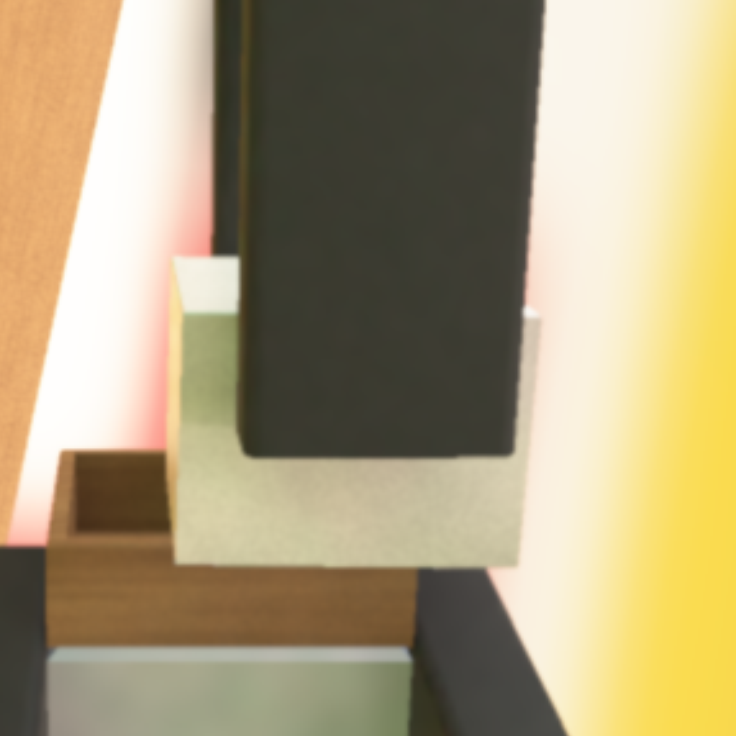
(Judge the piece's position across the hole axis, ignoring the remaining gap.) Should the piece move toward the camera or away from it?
away
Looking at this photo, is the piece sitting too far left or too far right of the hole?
It's sitting too far right.
